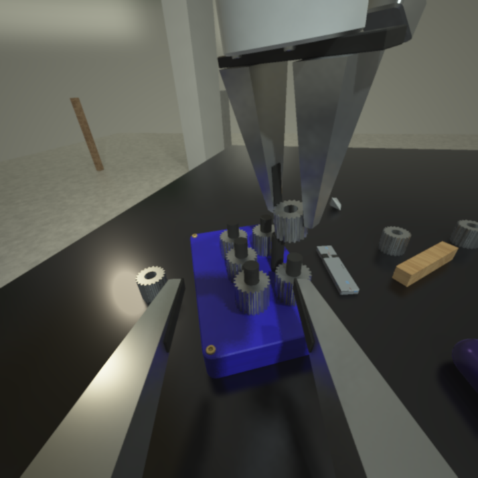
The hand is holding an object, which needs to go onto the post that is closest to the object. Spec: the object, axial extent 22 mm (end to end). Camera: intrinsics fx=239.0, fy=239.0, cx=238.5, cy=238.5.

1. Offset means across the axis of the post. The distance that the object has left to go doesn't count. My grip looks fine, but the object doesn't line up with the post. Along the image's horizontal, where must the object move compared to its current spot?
To the left of it.
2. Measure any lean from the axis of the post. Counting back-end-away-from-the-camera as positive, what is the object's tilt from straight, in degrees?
-7 degrees
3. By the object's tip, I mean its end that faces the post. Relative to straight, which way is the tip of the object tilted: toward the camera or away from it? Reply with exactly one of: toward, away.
away
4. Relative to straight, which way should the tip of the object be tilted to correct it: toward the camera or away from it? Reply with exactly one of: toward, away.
toward
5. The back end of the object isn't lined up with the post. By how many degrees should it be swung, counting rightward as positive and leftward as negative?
+4°
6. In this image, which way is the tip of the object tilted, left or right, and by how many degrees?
Right, 4 degrees
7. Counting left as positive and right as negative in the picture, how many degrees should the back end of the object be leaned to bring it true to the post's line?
-4°
